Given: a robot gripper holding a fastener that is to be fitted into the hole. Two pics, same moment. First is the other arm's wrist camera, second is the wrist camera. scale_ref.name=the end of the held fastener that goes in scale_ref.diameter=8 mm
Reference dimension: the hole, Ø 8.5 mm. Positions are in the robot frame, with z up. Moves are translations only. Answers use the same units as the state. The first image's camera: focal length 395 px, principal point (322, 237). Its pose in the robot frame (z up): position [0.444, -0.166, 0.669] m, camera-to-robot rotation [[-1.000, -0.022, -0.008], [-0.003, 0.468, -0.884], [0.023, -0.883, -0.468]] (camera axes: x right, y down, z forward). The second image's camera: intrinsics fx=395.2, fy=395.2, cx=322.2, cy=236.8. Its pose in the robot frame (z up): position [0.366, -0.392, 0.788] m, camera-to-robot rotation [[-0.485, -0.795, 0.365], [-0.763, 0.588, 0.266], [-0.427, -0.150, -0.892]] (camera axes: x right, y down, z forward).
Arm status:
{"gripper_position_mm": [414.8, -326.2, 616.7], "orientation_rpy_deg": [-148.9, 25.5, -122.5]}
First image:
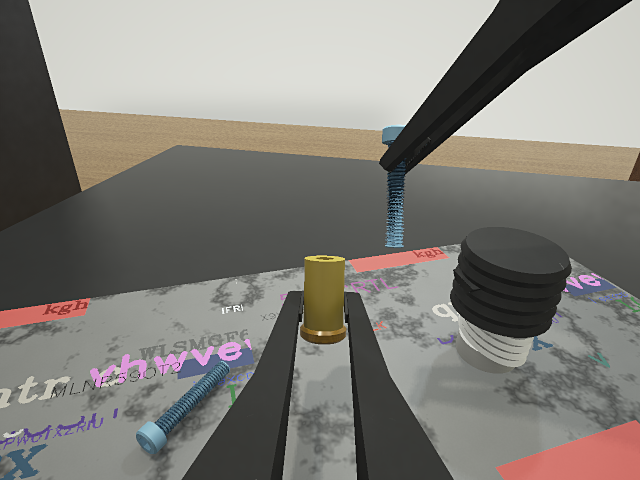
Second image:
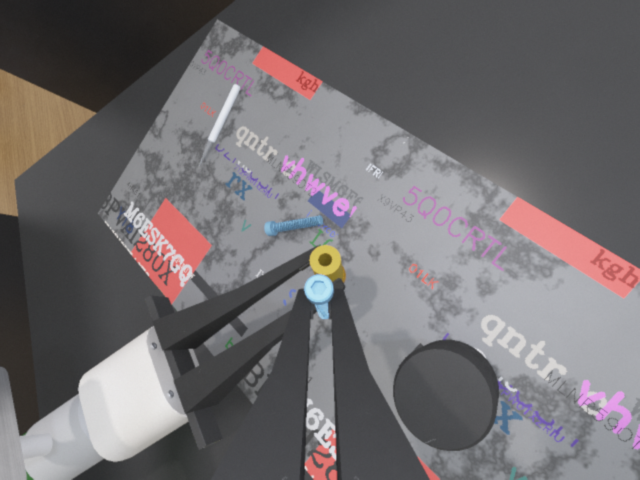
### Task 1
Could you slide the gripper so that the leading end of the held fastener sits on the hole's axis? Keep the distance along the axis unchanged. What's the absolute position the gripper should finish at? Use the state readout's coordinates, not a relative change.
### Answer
[443.8, -340.3, 610.8]
